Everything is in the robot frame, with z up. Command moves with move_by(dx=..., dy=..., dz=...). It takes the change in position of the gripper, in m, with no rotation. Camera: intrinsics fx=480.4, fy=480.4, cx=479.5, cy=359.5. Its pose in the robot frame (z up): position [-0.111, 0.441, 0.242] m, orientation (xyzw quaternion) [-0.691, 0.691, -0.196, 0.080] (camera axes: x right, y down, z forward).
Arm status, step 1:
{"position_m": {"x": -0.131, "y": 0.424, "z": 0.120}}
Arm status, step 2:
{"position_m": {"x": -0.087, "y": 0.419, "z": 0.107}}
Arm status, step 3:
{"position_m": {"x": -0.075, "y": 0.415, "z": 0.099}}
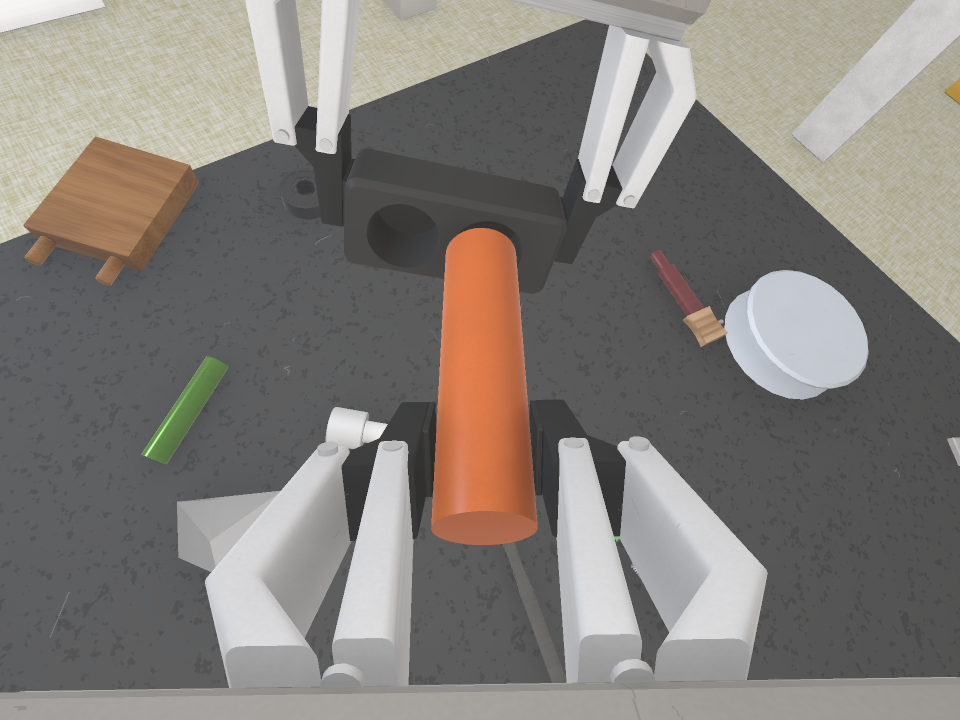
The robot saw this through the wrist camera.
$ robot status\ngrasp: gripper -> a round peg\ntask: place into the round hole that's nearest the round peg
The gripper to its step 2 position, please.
move_by(dx=-0.012, dy=0.004, dz=0.008)

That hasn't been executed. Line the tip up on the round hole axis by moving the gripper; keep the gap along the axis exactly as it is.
move_by(dx=0.000, dy=-0.003, dz=-0.001)
